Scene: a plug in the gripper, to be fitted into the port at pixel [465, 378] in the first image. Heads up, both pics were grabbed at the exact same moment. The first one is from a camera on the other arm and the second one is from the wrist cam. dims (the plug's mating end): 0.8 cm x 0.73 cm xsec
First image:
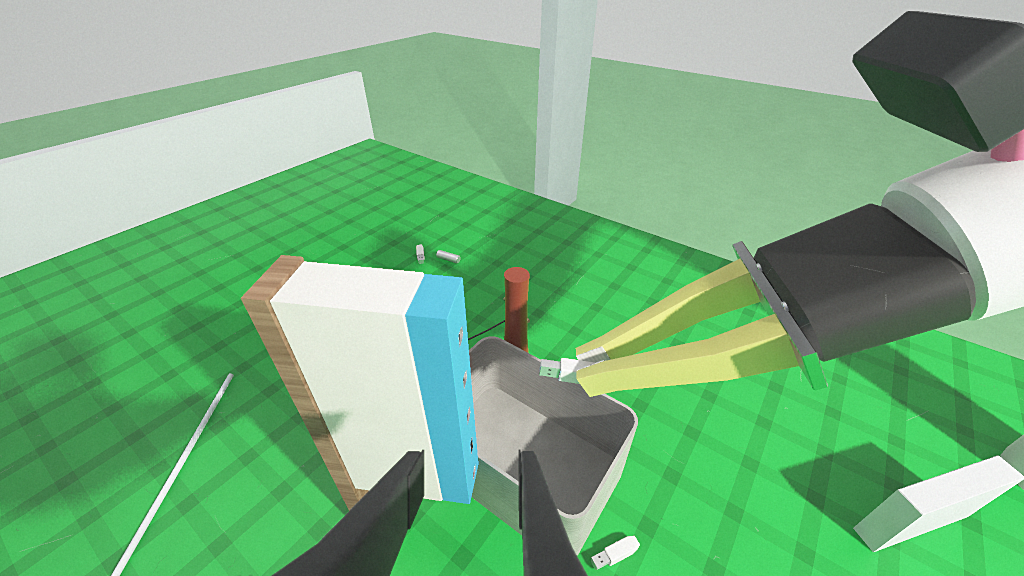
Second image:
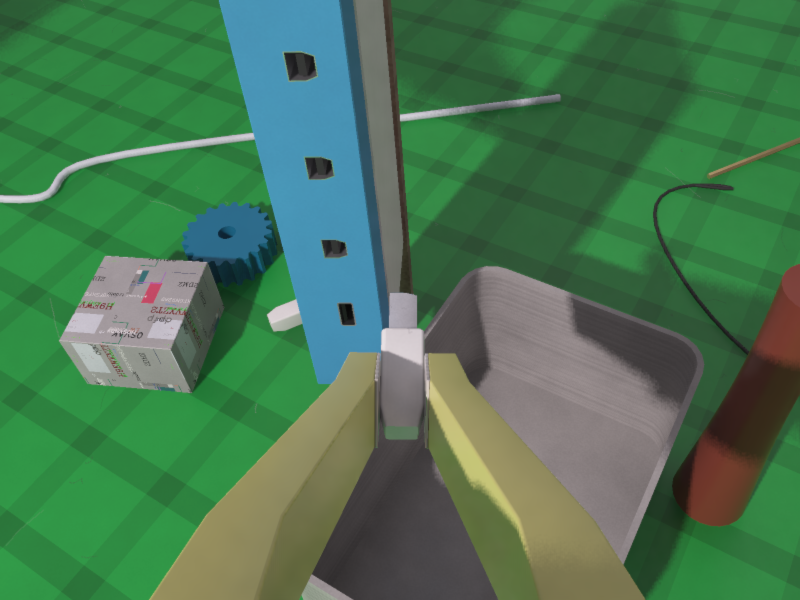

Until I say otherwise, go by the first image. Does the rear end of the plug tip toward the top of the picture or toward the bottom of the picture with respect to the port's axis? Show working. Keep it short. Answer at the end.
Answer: Tip at (540,366)
20 mm back along its center line: (572,371)
If it were straight, that would be at (573,370)
The difference has a component of 1.0 px toward the bottom of the picture
At about 1.66 px/mm, that's 1.0 / 1.66 = 0.6 mm
Its rear end leans asin(0.6 / 20) = 2° that way, so its tip points toward the top of the picture
=> down
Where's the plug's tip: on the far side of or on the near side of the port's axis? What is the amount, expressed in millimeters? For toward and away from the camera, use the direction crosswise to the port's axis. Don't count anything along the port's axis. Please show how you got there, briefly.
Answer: The first image: tip at (540,366), port at (465,378)
The second image: tip at (403,300), port at (319,168)
Let g be the gap along the axis, d the offset away from the first image's camera, and s the offset downward in the first image
s ≈ -12.1 mm
In the first image it looks 44.7 mm out along the axis: 0.98 g + 0.19 d = 44.7
In the second image it looks 29.1 mm across the axis (right is positive): 0.83 d - 0.55 s = 29.1
Solving: g = 40.4 mm, d = 27.0 mm
=> far side, 27.0 mm
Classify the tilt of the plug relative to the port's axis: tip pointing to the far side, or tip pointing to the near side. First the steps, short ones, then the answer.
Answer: If it were straight, the plug would be seen about 88° from end-on
It's seen about 94° from end-on
Its rear end leans 94 - 88 = 6° to the far side, so its tip points to the near side
=> near side
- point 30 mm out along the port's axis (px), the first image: (518,385)
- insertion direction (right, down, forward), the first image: [-0.99, -0.09, 0.11]
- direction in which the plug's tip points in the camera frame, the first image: [-0.99, -0.14, 0.01]
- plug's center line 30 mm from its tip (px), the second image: (402,399)
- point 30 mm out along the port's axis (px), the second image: (305,239)
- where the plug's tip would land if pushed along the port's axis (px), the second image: (410,200)
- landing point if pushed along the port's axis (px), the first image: (475,359)
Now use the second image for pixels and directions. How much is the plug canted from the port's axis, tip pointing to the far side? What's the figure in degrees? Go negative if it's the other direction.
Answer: -5
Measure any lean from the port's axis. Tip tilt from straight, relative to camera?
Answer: 5° toward the camera.
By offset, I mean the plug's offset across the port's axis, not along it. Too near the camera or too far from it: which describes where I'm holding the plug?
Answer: Too far from it.
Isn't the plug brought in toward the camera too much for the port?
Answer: No
